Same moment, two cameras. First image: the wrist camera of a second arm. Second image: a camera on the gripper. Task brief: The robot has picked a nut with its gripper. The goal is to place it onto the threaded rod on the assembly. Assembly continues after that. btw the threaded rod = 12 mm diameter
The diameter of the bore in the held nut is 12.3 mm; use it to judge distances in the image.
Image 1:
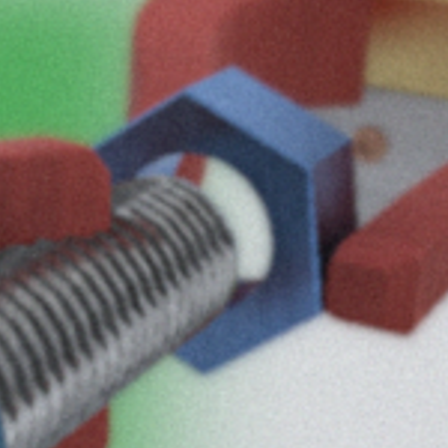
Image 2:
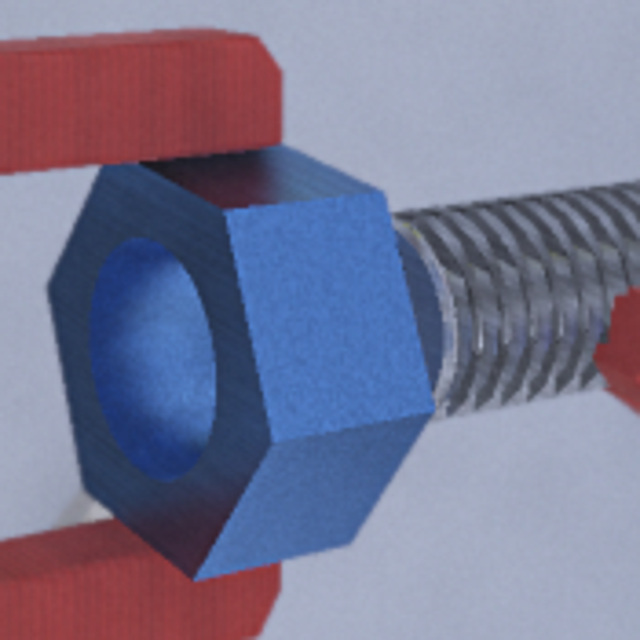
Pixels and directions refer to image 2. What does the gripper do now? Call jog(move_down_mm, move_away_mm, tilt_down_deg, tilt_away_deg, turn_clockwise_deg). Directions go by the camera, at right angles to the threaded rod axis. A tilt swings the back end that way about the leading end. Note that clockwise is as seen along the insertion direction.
jog(0.0, 0.0, 0, 0, 0)
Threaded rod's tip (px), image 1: [166, 251]
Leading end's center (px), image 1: [192, 234]
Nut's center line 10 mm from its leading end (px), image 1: [240, 203]
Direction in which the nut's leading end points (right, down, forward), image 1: [-0.48, 0.07, -0.87]
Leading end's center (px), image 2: [309, 332]
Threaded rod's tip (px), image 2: [380, 320]
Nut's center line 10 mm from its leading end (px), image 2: [152, 357]
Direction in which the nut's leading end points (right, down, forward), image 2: [0.85, 0.00, 0.53]
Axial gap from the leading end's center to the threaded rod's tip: 0.49 cm
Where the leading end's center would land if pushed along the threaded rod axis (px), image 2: [380, 320]
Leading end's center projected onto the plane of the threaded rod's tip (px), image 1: [166, 251]
